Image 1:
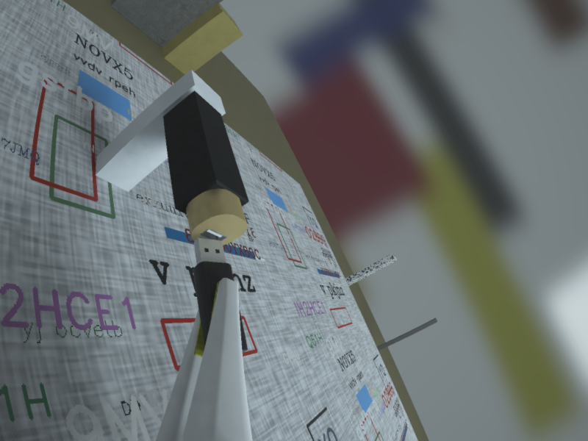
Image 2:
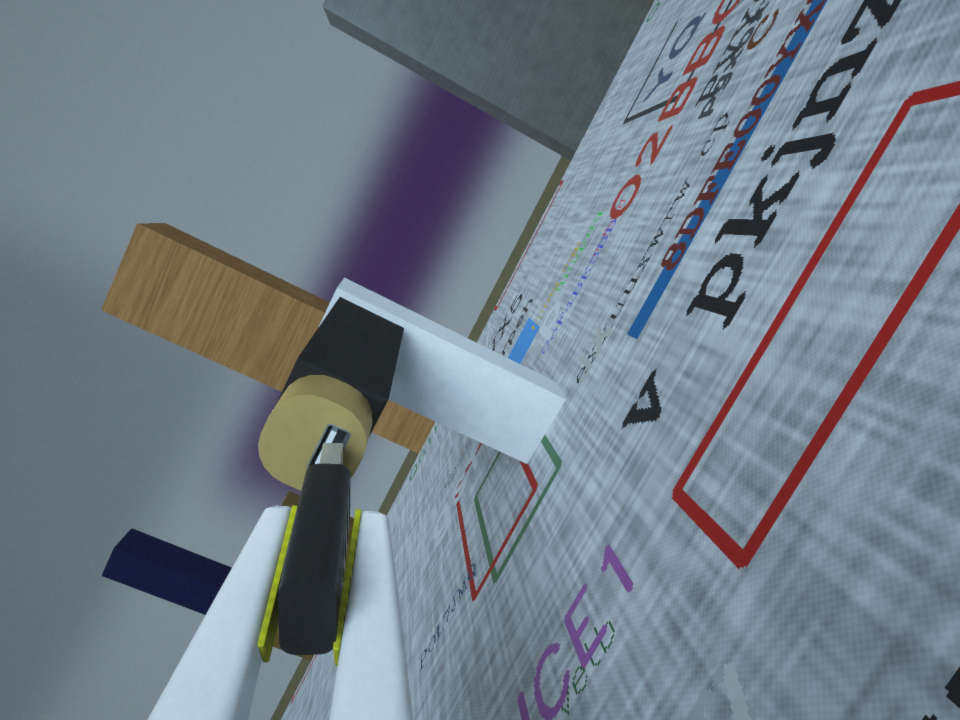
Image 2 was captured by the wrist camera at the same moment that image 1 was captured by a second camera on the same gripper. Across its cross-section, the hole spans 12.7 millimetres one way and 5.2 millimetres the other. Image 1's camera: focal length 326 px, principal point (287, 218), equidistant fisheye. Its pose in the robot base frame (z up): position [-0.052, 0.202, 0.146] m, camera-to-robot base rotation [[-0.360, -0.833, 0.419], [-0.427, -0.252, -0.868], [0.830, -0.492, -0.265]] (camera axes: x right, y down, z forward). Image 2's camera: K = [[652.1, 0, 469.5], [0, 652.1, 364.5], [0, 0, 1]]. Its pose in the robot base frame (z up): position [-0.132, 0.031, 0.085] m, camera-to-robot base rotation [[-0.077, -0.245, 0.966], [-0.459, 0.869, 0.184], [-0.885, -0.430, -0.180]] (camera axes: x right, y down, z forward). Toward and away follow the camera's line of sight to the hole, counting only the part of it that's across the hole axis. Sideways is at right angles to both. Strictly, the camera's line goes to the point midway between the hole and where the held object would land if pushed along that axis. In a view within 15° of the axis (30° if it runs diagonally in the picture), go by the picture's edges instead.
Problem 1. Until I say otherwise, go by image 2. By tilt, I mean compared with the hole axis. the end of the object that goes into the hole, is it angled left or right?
left
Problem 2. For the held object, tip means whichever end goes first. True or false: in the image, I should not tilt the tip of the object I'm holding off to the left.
True
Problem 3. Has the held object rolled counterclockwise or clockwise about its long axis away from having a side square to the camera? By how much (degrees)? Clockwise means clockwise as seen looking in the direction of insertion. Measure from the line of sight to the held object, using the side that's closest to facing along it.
Counterclockwise, 7.6 degrees
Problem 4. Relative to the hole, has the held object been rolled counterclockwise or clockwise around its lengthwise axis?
Counterclockwise
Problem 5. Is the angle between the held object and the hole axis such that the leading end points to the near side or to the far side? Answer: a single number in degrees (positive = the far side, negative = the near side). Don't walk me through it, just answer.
-1.3
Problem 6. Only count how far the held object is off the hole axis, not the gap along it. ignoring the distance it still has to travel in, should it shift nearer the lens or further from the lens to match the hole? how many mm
nearer the lens, 2.0 mm
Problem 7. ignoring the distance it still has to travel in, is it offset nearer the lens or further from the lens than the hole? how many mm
further from the lens, 2.0 mm
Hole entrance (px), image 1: (213, 236)
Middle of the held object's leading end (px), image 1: (208, 241)
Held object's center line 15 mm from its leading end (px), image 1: (212, 273)
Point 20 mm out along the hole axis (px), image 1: (224, 276)
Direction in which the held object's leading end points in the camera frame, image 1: [-0.24, -0.84, 0.48]
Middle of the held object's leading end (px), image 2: (333, 465)
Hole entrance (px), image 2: (328, 451)
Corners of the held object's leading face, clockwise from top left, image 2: (323, 442), (343, 442), (342, 488), (323, 487)
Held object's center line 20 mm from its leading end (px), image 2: (324, 515)
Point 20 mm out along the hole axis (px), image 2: (312, 495)
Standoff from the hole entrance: 2.1 mm
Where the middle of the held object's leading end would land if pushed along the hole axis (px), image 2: (334, 461)
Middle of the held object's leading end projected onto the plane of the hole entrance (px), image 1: (207, 237)
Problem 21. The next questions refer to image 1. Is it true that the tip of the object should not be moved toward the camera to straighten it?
Yes
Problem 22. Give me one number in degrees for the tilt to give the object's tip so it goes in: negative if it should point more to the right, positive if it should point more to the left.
+4.6°
